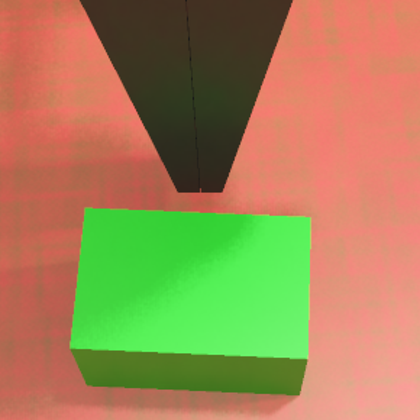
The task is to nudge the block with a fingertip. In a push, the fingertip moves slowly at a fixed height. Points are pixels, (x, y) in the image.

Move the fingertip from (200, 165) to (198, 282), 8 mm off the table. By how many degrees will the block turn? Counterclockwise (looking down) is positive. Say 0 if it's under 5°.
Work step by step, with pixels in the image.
In the image, it goes mostly down.
The center of mass is at (195, 304). Projected to the push's height, it's at (196, 314).
The push's line passes through the center of mass.
Pushing down, through the center of mass, slides it with almost no turn.
Answer: 0
